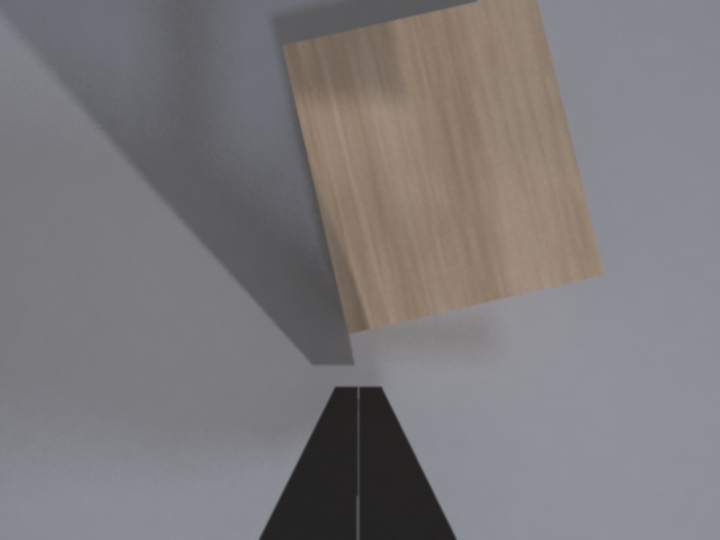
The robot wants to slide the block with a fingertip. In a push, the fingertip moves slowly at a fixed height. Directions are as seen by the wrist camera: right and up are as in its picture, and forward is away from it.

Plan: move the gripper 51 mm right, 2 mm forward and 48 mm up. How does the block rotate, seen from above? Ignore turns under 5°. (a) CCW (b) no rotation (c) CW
a

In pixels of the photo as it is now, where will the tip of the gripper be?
(539, 237)
